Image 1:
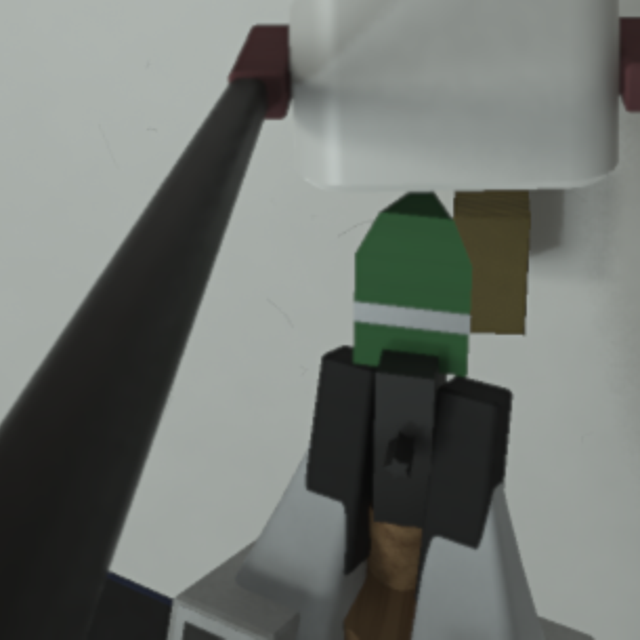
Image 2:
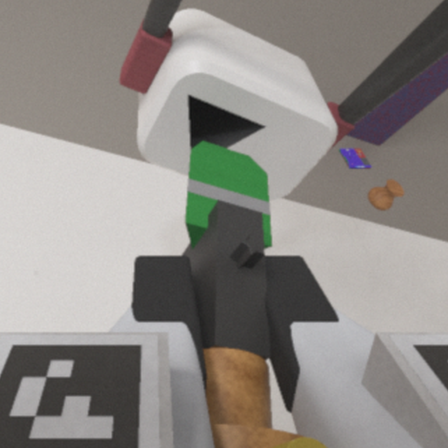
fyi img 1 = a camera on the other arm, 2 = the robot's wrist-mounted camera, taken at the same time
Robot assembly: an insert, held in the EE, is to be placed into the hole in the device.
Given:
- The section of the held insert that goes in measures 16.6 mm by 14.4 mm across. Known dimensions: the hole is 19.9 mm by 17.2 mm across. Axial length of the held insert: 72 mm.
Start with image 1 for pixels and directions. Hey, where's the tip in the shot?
[419, 203]
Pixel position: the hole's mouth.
[409, 154]
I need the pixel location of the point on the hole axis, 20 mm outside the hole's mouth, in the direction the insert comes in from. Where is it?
[413, 289]
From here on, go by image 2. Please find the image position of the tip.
[220, 158]
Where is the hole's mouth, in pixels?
[214, 131]
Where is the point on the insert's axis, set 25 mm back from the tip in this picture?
[218, 253]
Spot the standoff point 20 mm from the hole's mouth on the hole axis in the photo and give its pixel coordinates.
[225, 190]
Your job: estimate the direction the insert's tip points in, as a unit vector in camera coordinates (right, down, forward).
[0.11, -0.79, 0.60]
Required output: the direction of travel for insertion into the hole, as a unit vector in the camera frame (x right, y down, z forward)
[0.00, -0.73, 0.68]
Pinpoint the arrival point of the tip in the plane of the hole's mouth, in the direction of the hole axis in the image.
[216, 137]
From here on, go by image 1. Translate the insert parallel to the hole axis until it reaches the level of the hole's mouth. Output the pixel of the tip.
[418, 150]
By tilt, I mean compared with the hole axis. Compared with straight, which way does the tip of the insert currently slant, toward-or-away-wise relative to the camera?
Toward the camera
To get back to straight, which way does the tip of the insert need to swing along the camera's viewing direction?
Away from the camera
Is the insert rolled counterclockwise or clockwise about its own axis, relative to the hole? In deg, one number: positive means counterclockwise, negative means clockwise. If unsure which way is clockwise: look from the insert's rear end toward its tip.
6.8
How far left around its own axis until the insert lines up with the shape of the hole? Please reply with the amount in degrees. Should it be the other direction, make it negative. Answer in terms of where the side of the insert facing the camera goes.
-6.8
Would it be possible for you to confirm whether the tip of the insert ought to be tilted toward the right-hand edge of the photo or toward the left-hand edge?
It ought to be tilted toward the left-hand edge.
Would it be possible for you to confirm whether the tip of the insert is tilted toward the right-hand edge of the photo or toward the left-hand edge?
It is tilted toward the right-hand edge.
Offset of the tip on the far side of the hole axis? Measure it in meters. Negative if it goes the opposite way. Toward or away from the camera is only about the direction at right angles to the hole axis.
0.0012
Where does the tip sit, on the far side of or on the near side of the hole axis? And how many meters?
0.0012 m to the far side
